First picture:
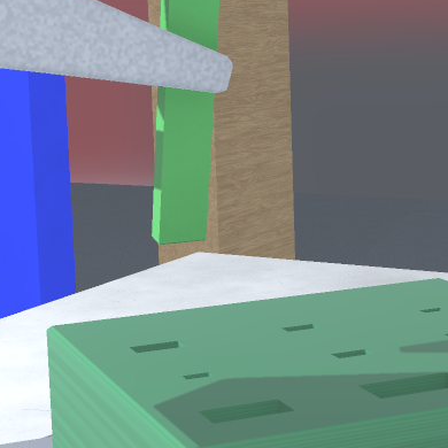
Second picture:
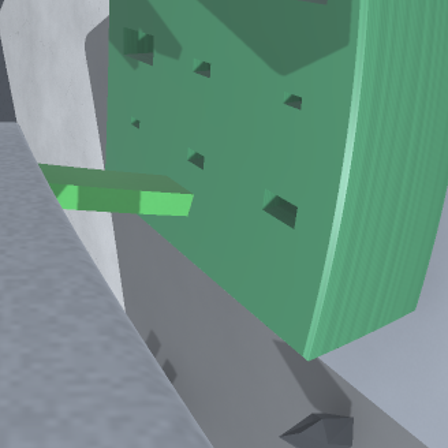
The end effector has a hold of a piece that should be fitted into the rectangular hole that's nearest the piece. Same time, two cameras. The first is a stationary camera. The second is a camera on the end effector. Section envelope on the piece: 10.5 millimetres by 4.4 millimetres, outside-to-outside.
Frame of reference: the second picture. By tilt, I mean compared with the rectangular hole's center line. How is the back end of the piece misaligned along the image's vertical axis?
Tilted up

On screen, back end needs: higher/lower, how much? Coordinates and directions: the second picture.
Lower, 11°

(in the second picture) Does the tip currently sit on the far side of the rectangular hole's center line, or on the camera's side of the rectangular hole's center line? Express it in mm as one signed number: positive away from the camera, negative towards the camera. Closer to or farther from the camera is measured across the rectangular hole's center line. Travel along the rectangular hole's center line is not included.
0.3

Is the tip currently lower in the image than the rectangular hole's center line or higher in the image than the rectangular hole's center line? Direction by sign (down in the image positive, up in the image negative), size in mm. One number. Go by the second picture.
-7.0

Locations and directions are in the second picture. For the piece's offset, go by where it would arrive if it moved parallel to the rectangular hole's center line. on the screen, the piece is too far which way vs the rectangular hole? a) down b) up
b

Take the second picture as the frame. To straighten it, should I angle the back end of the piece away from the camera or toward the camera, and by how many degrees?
Away from the camera, 6 degrees
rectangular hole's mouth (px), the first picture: (157, 346)
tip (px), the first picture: (178, 239)
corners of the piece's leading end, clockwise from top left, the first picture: (154, 238), (197, 234), (203, 240), (160, 244)
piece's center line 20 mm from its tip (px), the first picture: (183, 148)
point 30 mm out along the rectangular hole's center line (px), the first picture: (151, 208)
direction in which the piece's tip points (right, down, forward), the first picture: [-0.03, 0.94, 0.33]
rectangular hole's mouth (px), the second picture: (279, 208)
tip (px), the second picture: (178, 195)
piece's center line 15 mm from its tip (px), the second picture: (111, 190)
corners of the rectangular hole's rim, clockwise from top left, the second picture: (264, 188), (297, 207), (294, 229), (262, 209)
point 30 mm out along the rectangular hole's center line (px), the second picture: (158, 236)
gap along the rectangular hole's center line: 24.0 mm
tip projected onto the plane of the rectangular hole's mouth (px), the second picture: (272, 176)
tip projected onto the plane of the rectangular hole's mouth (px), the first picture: (183, 351)

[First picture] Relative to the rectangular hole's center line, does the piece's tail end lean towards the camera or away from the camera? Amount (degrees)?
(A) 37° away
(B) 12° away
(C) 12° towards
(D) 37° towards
C

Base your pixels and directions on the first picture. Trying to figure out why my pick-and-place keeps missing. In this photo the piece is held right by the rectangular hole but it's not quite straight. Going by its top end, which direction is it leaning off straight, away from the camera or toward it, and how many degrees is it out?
Toward the camera, 12°

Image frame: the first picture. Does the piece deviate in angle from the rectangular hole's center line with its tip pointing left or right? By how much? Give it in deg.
5° left
